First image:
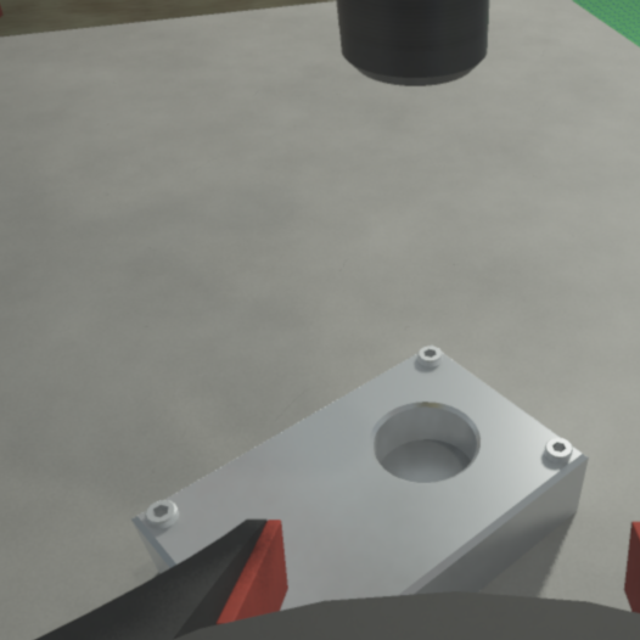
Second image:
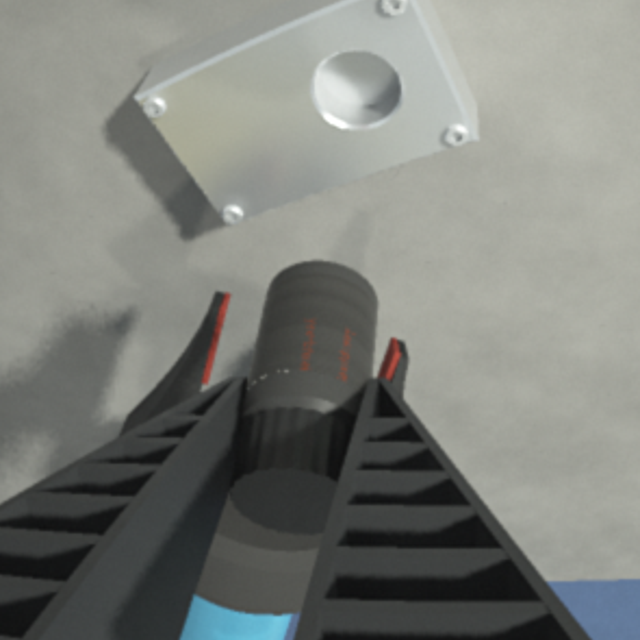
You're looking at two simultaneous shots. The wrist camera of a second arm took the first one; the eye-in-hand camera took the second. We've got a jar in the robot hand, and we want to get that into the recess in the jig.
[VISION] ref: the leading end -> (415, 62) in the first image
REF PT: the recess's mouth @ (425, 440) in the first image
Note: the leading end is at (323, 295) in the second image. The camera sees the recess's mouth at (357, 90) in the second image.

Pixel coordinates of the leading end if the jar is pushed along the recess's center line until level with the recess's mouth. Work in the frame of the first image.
(426, 437)
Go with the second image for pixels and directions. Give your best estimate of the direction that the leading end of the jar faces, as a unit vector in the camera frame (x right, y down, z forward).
[0.01, -0.79, 0.61]
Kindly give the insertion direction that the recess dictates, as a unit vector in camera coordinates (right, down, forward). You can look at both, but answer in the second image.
[0.01, -0.79, 0.61]
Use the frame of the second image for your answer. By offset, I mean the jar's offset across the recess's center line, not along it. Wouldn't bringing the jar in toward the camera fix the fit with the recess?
No
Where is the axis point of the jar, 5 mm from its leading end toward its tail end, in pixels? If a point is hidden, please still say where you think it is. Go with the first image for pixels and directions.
(414, 28)
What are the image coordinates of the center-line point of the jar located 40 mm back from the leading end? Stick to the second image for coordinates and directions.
(299, 456)
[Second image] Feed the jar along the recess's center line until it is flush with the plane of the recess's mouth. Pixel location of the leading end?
(358, 88)
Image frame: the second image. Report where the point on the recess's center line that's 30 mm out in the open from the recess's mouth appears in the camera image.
(347, 144)
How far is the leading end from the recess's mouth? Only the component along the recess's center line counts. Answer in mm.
88.6 mm
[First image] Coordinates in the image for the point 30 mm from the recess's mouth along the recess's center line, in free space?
(422, 347)
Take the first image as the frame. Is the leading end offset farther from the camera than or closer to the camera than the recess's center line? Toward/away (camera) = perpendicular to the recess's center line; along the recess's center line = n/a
farther
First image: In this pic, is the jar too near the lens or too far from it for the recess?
Too far
